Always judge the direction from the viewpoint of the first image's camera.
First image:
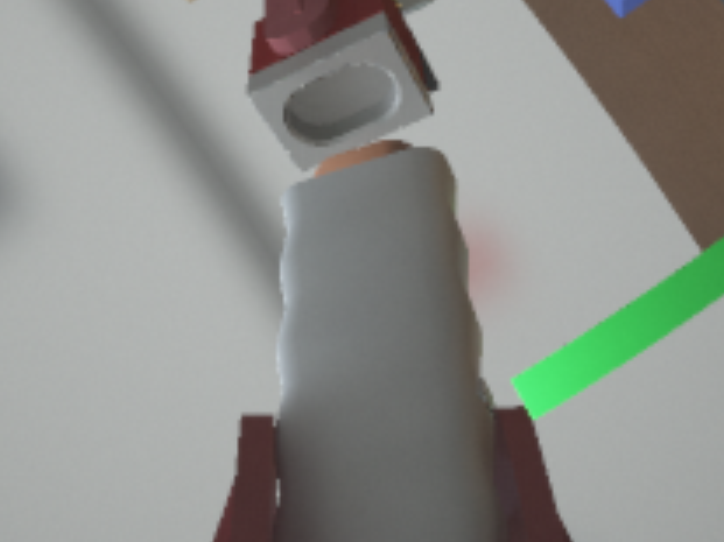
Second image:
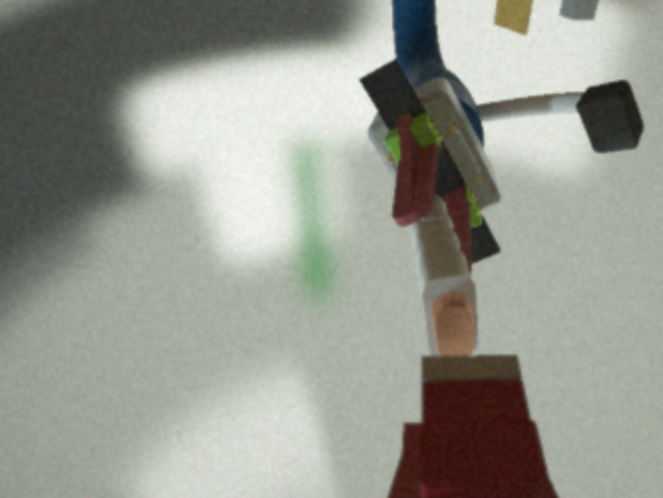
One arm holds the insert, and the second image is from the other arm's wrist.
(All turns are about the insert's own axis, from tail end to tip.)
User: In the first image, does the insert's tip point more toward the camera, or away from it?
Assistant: away

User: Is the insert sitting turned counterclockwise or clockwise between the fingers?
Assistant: counterclockwise

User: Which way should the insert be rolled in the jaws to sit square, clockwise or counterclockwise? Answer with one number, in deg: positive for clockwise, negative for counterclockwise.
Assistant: 23
